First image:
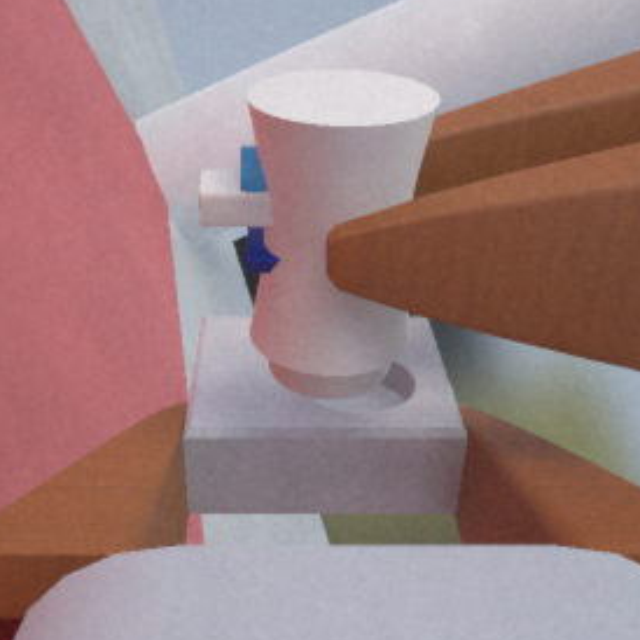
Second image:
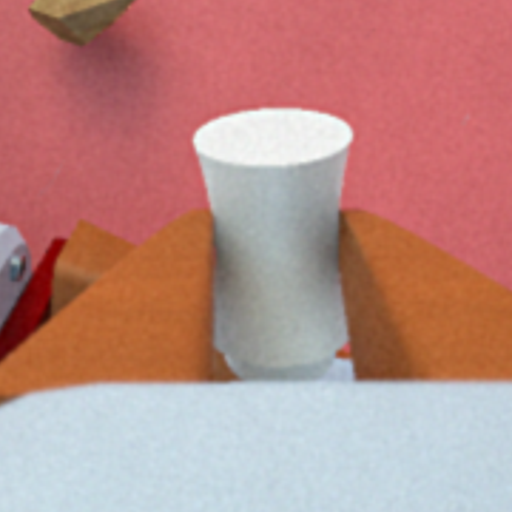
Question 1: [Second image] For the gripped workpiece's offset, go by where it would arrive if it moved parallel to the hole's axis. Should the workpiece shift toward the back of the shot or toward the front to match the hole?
Toward the front

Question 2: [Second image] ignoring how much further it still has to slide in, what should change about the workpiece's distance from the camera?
make it closer

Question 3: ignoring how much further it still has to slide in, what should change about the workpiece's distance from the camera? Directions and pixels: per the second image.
make it closer

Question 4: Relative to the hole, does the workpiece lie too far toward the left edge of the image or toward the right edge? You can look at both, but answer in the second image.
It lies too far toward the left edge.

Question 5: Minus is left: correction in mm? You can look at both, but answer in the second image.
17 mm

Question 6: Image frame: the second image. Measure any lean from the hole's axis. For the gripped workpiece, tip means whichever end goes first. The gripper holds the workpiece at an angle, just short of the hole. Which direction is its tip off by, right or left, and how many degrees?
Right, 3 degrees
